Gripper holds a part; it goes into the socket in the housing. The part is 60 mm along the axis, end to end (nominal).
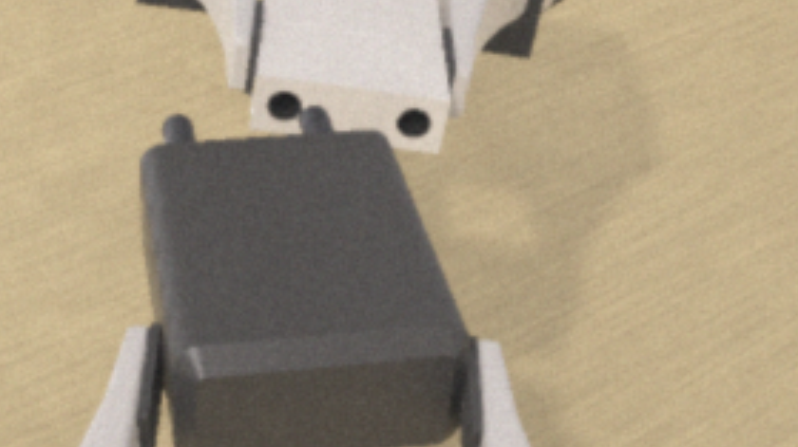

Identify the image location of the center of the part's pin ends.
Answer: (245, 121)

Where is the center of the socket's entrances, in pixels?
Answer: (349, 114)

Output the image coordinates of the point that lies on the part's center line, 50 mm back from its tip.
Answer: (308, 352)

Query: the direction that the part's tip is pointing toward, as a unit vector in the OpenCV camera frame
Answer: [-0.17, -0.60, 0.78]

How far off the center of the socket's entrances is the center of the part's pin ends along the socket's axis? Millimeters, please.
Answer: 9.1 mm

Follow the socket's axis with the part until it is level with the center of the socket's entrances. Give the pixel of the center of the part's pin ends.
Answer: (248, 89)

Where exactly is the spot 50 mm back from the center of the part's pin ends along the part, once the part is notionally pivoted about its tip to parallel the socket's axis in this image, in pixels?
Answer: (222, 349)

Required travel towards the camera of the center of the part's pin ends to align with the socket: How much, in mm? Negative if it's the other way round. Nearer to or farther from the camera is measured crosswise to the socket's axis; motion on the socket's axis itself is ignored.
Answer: -3.5

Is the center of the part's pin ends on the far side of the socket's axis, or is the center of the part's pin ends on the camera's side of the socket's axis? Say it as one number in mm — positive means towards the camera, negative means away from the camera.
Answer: 3.5

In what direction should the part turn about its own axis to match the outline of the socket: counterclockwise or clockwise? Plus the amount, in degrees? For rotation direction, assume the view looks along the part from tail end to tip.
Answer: clockwise, 6 degrees

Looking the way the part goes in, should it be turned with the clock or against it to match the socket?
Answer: With it

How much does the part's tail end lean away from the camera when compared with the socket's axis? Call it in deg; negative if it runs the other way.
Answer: 1

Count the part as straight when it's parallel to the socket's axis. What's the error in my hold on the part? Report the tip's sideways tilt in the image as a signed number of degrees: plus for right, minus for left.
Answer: -11°

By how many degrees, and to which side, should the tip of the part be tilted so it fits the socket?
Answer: 11° to the right

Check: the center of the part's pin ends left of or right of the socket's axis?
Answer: left

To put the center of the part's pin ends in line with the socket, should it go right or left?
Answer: right

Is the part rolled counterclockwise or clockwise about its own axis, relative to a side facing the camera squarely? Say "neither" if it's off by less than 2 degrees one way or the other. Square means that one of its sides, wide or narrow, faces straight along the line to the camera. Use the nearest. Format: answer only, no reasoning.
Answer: clockwise
